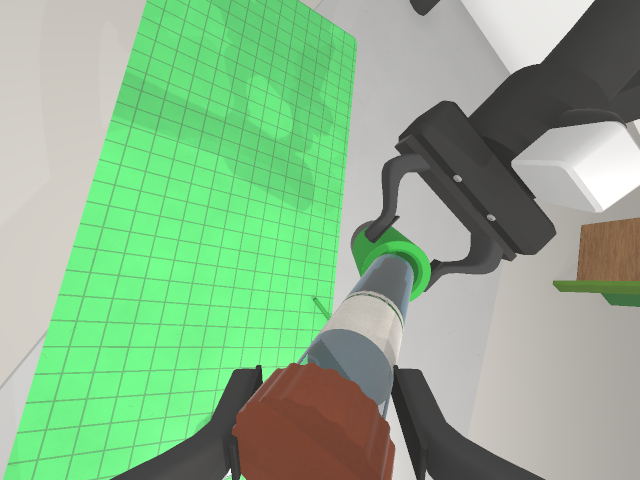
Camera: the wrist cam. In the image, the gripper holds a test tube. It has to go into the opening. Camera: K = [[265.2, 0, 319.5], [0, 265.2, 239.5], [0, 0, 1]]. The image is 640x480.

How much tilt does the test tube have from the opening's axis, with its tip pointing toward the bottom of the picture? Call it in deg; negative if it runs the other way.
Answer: 2
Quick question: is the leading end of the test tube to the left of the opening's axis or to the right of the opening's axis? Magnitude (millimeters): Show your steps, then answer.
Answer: Tip at (391, 274), opening at (396, 274)
Gap along the axis ≈ 5.7 mm
Pushed straight in, it lands at (388, 271)
Its miss has a component of 7.6 px to the left
Scale that way ≈ 1.58 px/mm
Offset = 7.6 / 1.58 = 4.8 mm
Answer: Left, 4.8 mm
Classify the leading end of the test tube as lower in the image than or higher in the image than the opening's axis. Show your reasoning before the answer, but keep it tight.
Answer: Tip at (391, 274), opening at (396, 274)
Gap along the axis ≈ 5.7 mm
Pushed straight in, it lands at (388, 271)
Its miss has a component of 2.9 px toward the top of the picture
Scale that way ≈ 1.49 px/mm
Offset = 2.9 / 1.49 = 1.9 mm
Answer: Higher
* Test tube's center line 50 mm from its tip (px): (374, 309)
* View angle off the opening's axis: 26 degrees
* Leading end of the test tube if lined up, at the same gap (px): (398, 277)
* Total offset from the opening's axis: 5.2 mm
